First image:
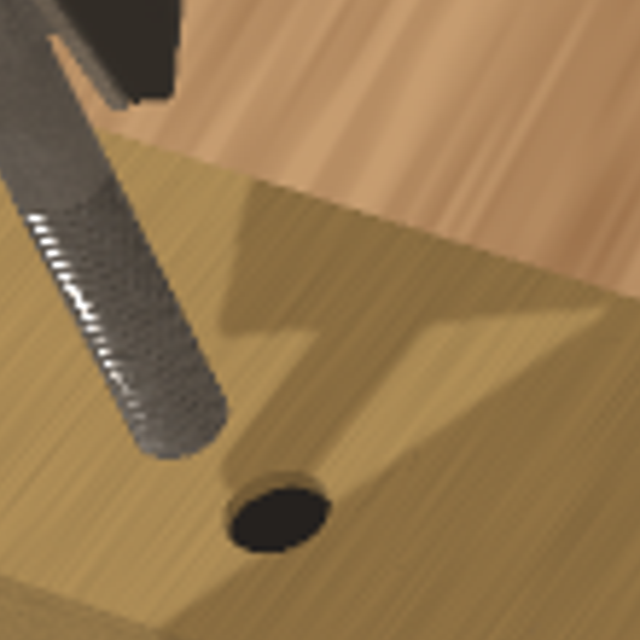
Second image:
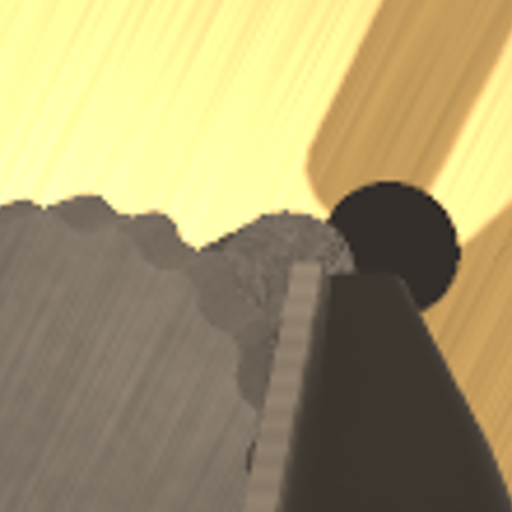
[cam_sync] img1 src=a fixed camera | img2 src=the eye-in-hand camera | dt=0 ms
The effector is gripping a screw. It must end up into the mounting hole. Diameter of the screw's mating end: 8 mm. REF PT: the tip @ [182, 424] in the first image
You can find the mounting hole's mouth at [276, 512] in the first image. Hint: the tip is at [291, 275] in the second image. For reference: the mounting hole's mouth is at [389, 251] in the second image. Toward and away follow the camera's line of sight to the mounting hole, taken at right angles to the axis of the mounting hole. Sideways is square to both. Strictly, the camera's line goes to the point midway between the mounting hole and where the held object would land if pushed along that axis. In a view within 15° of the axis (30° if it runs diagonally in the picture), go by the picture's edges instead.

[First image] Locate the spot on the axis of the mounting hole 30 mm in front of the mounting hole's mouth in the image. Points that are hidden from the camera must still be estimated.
[186, 259]

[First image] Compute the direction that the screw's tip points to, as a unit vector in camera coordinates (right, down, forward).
[0.17, 0.65, 0.74]

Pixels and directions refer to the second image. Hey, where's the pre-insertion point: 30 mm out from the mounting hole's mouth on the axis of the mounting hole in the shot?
[345, 314]

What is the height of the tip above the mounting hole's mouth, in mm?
11.5 mm

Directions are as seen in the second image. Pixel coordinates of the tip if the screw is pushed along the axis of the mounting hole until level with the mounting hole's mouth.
[311, 253]

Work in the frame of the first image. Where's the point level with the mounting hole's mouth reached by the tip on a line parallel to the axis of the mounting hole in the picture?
[216, 518]

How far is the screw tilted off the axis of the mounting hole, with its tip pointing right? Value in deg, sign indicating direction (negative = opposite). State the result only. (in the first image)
5

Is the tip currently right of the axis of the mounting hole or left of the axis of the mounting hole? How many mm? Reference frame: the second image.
Left, 4.8 mm
